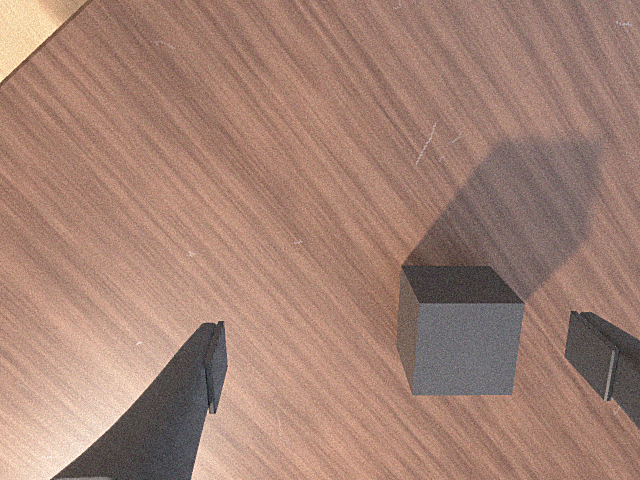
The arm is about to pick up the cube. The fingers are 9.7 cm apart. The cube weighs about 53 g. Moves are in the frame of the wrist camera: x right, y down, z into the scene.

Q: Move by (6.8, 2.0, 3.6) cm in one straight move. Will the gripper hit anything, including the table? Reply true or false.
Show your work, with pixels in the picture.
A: Path of the gripper's tip: (397, 338) to (577, 376)
Height above the table: 8.1 cm to 5.5 cm
Nothing is in the way.
Answer: false
